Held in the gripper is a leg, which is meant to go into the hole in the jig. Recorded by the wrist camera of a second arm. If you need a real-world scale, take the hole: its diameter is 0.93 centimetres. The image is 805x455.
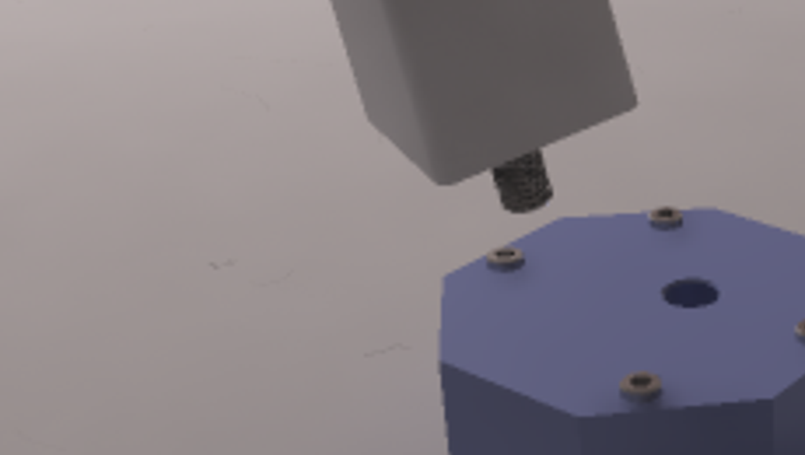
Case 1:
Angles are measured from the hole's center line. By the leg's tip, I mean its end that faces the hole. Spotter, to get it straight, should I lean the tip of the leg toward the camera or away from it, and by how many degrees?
Toward the camera, 5°
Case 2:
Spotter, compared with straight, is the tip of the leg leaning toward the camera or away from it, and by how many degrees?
Away from the camera, 5°
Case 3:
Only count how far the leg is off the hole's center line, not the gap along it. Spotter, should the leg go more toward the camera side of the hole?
No
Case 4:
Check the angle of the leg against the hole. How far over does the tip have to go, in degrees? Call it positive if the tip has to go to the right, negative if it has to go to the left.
-10°
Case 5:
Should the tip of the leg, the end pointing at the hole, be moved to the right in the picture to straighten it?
No
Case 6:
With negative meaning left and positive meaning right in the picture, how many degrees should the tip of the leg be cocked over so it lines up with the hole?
-10°
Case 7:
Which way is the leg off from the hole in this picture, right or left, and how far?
Left, 25 mm
